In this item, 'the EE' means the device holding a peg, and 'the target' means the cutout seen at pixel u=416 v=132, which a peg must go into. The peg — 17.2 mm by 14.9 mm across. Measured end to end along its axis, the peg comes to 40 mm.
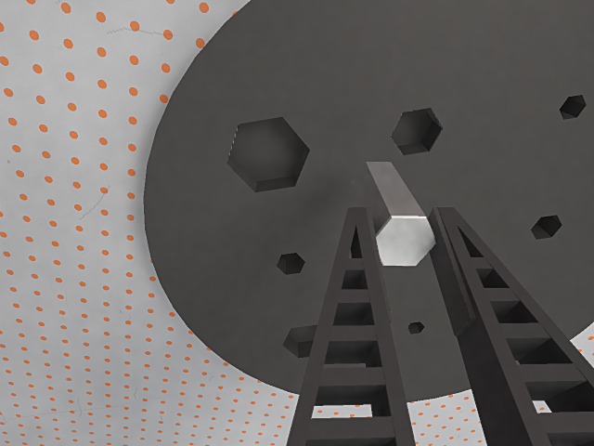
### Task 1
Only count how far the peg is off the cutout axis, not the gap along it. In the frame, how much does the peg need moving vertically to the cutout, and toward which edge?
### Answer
10 mm, toward the top edge
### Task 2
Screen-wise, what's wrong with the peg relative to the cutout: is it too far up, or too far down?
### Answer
It's too far down on the screen.
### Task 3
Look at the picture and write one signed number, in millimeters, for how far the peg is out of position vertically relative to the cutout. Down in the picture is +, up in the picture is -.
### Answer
+10 mm
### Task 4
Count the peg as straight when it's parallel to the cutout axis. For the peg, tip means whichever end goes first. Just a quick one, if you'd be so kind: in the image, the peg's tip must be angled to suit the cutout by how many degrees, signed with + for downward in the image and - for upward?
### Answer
-2°
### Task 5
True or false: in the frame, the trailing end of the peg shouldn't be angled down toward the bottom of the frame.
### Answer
False
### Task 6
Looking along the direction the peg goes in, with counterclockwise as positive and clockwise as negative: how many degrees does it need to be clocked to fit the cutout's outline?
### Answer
10°
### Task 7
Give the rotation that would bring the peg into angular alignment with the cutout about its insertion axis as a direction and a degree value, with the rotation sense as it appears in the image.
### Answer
anticlockwise 10 deg
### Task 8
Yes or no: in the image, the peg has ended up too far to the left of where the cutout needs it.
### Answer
Yes
